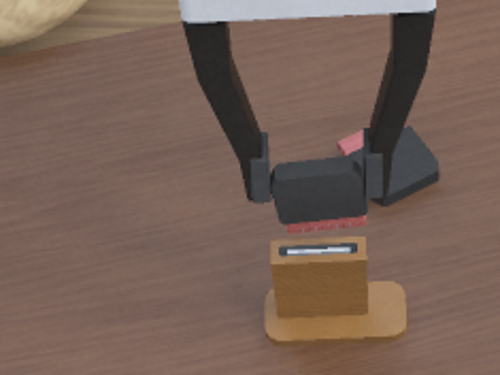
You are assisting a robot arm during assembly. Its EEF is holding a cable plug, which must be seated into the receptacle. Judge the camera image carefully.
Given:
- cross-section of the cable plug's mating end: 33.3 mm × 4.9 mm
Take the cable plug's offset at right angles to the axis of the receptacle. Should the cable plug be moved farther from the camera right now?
No
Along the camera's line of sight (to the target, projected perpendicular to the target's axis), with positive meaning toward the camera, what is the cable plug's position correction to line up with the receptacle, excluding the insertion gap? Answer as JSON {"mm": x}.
{"mm": 2.7}
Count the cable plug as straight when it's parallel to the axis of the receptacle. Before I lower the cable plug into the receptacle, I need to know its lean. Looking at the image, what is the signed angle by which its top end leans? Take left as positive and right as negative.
5°
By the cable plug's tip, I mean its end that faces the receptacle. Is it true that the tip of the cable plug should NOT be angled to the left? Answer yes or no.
no
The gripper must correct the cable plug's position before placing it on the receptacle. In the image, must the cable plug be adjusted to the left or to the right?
To the left
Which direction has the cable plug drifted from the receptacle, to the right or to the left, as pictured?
It has drifted to the right.
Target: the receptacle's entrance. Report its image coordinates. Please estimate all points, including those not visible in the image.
[318, 249]
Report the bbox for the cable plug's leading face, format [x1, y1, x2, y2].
[287, 216, 366, 234]
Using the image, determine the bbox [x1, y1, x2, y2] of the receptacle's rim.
[278, 242, 358, 256]
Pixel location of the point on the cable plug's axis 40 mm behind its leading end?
[313, 169]
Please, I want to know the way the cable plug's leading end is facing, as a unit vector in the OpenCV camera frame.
[0.14, 0.54, 0.83]
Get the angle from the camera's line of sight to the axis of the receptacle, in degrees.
34°
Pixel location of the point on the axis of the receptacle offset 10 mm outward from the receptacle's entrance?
[317, 236]
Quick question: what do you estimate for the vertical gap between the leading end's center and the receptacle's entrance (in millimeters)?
13.4 mm
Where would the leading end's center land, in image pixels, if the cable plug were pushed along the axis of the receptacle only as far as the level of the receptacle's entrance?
[328, 243]
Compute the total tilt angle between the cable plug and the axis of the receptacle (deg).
5°
